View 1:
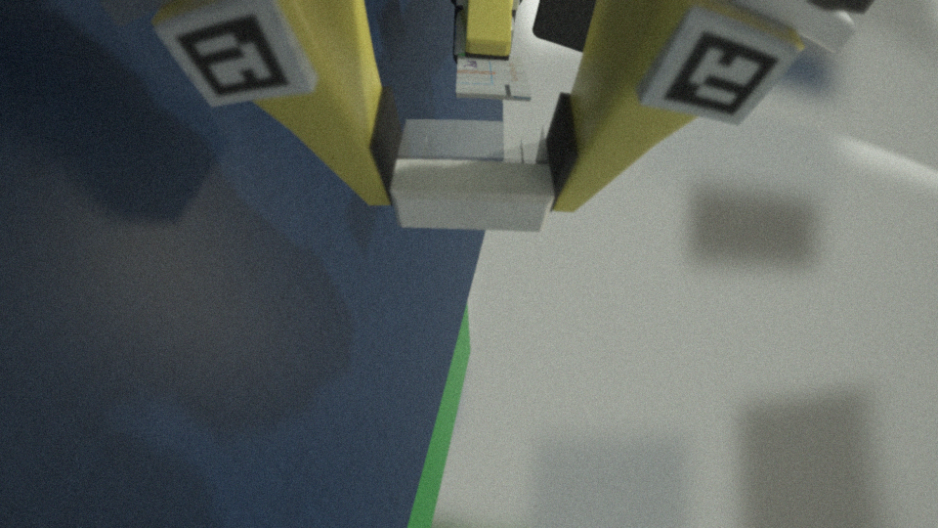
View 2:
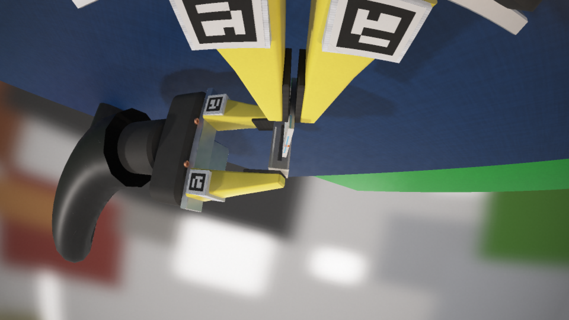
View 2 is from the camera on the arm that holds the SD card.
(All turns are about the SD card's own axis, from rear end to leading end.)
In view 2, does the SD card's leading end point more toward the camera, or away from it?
Away
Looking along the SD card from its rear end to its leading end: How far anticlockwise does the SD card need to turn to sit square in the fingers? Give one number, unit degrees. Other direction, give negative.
1
